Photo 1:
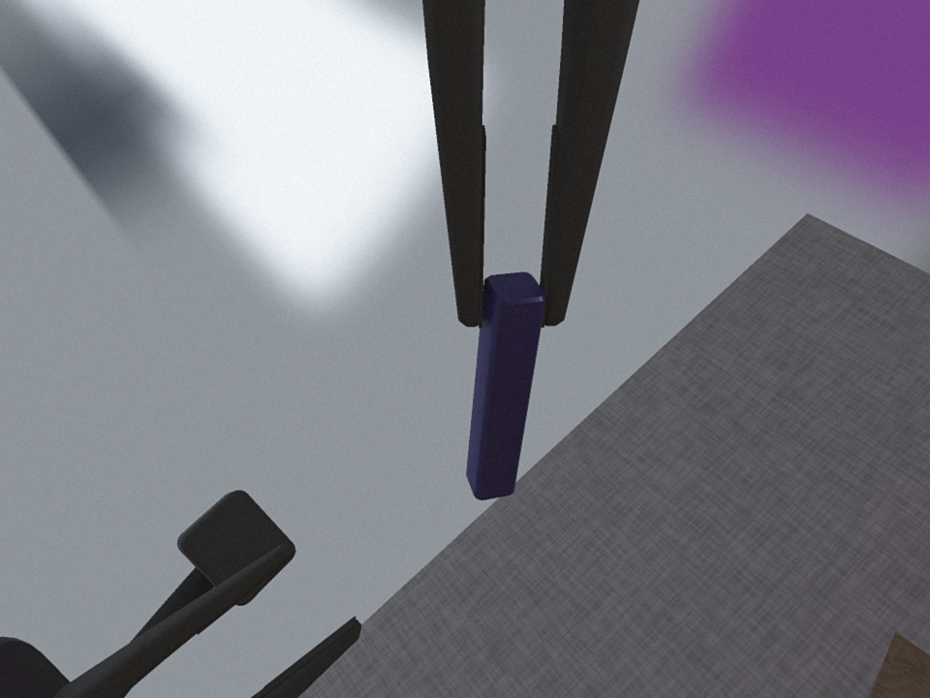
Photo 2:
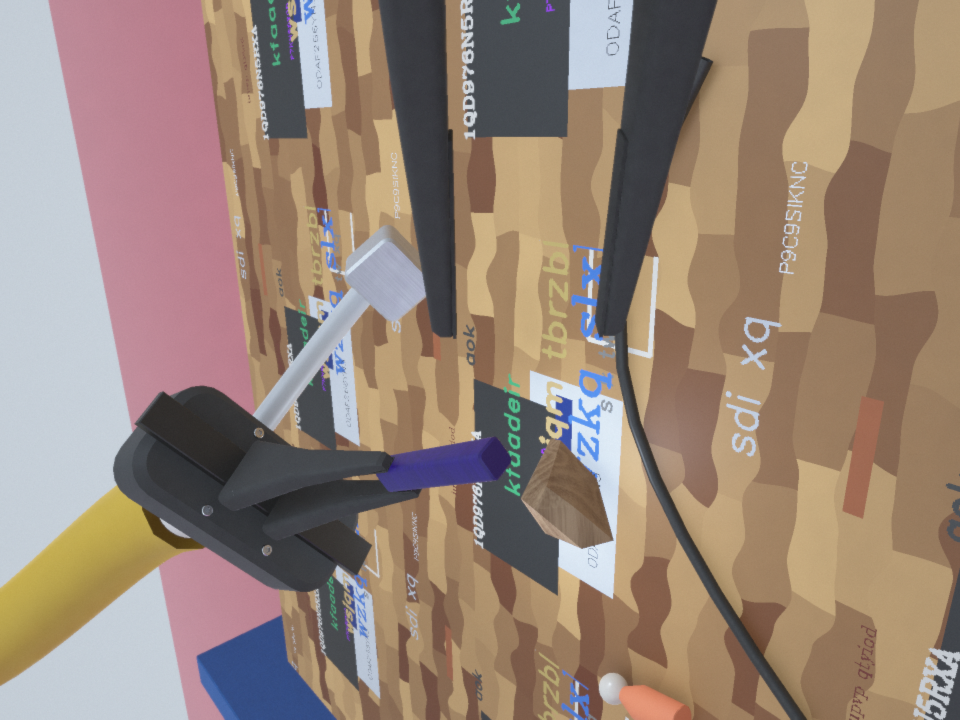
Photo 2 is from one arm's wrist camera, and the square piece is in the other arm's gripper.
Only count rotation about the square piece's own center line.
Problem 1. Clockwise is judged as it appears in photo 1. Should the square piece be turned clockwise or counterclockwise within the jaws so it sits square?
Clockwise
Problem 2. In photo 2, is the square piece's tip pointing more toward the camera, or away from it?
Toward
